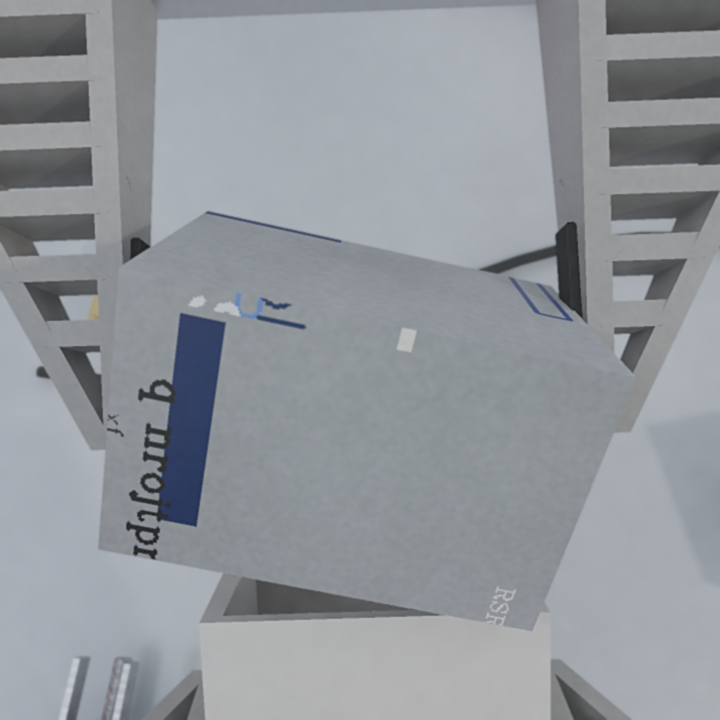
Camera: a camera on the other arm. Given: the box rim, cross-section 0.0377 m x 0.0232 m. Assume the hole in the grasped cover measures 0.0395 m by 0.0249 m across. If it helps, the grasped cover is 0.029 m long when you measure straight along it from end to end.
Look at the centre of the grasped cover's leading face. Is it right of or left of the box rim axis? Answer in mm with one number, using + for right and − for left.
-5.0

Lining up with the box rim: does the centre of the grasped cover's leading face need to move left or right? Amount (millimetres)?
right, 5.0 mm

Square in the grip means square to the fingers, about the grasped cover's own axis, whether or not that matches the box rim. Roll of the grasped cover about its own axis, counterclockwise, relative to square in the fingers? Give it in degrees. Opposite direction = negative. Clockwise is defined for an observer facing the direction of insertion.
-2

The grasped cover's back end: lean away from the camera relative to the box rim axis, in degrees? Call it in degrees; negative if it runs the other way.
-16

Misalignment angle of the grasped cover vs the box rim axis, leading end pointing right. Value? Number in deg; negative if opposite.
-14

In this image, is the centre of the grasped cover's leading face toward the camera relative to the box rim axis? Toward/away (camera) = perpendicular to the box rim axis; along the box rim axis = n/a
yes

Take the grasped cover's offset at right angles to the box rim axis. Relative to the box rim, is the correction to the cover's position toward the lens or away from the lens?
Away from the lens

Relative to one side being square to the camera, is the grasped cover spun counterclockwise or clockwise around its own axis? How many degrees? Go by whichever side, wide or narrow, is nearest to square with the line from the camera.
counterclockwise, 4°
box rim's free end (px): (372,570)
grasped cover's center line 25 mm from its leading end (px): (375,311)
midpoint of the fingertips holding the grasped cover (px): (360,440)
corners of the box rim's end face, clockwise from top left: (239,538), (503,530), (550,612), (198,623)
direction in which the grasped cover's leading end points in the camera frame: [-0.21, 0.91, 0.37]
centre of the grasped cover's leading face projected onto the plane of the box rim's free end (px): (332,582)
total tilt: 21°
